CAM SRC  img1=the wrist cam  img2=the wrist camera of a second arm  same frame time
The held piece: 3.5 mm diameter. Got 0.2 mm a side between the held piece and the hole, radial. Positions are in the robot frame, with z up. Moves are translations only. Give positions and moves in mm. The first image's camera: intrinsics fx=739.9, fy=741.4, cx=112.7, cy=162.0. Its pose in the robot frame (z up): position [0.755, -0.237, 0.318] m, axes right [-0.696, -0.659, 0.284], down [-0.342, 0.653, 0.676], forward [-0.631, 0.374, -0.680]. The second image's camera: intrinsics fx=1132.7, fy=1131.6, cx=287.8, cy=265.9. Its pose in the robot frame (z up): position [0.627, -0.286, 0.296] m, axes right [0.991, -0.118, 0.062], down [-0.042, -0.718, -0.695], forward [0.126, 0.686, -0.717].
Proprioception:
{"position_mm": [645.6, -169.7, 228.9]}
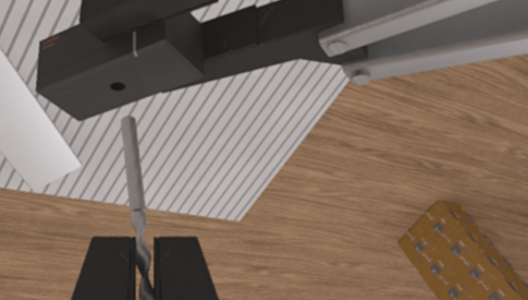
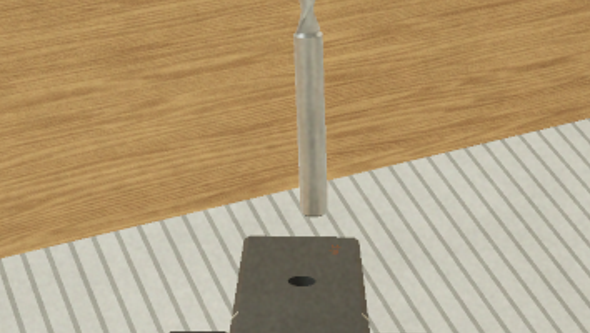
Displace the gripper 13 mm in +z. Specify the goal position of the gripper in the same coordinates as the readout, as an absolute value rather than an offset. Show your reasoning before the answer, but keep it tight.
Now at [645.6, -169.7, 228.9]
Move by [0.0, 0.0, 13.0]
x: 645.6 + 0.0 = 645.6
y: -169.7 + 0.0 = -169.7
z: 228.9 + 13.0 = 241.9
Answer: [645.6, -169.7, 241.9]
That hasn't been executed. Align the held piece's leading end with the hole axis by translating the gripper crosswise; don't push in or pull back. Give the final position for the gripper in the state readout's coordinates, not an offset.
[644.7, -165.7, 227.1]
